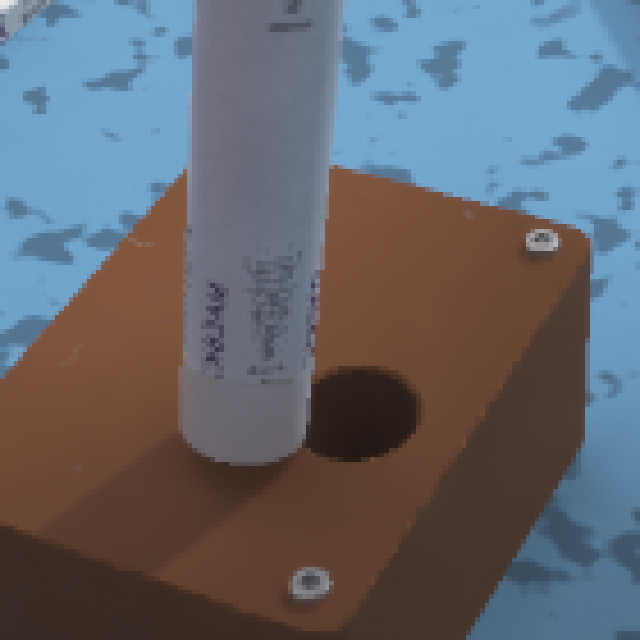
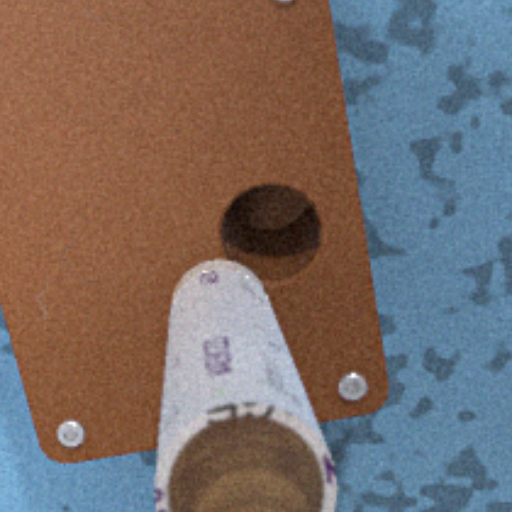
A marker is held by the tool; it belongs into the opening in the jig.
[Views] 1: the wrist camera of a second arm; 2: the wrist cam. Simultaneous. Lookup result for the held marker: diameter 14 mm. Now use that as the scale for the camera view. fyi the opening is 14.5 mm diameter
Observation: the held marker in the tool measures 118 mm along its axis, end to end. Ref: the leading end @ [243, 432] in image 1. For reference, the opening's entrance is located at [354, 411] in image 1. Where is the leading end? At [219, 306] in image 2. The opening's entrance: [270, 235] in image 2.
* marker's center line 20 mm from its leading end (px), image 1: [252, 278]
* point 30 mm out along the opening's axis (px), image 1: [334, 194]
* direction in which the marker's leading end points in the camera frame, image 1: [-0.07, 0.73, 0.68]
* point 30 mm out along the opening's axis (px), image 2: [275, 309]
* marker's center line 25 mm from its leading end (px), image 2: [224, 340]
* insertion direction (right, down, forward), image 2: [0.00, -0.36, 0.93]
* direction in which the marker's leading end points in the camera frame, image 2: [-0.05, -0.17, 0.98]
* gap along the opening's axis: 1.3 mm
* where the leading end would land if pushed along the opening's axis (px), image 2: [219, 303]
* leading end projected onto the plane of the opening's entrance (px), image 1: [244, 440]
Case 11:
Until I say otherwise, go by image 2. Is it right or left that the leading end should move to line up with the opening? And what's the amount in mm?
7.3 mm right
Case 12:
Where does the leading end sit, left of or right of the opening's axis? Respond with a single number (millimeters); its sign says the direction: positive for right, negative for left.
-7.3
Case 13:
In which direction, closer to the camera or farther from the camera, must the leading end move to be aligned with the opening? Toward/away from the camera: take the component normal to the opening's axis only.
closer
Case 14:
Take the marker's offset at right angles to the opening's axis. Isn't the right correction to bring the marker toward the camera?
Yes
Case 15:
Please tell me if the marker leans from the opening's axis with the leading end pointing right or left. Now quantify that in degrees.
3° left
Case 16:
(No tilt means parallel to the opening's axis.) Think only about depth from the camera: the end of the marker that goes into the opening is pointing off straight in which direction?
Away from the camera
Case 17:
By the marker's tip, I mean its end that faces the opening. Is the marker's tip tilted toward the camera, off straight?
No.
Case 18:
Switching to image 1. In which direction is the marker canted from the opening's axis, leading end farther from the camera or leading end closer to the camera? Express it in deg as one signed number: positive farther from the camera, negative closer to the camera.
-6
